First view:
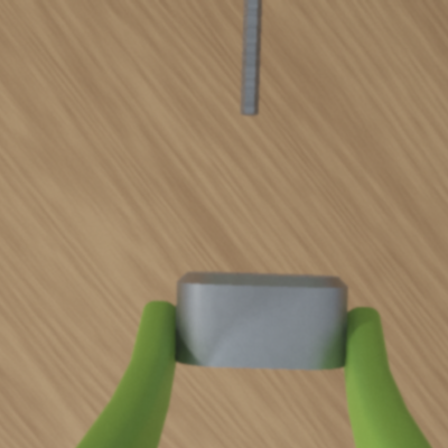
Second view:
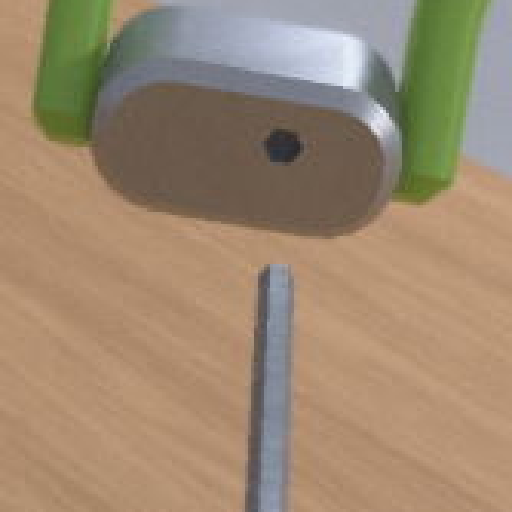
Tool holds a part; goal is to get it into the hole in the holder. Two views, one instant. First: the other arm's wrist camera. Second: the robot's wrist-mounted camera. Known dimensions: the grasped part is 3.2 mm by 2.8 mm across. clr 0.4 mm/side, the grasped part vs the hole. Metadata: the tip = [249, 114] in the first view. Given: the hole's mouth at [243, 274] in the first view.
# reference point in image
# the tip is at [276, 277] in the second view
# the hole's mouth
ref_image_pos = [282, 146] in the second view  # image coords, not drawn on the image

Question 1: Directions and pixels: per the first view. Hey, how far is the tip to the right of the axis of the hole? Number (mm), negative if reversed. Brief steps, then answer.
Tip at [249, 114], hole at [243, 274]
Gap along the axis ≈ 28.2 mm
Pushed straight in, it lands at [244, 274]
Its miss has a component of 1.1 px to the right
Scale that way ≈ 5.58 px/mm
Offset = 1.1 / 5.58 = 0.2 mm
So: 0.2

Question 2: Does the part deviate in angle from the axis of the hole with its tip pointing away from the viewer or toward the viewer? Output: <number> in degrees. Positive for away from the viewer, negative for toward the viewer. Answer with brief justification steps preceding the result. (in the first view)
If it were straight, the part would be seen about 99° from end-on
It's seen about 99° from end-on
Its rear end leans 99 - 99 = 0°
So: 0
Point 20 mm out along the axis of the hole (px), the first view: [246, 161]
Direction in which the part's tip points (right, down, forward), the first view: [-0.03, 1.00, 0.07]
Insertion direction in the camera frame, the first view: [-0.03, 1.00, 0.07]
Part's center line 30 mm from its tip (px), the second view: [269, 454]
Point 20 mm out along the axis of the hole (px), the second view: [279, 235]
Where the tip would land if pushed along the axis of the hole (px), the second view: [280, 147]
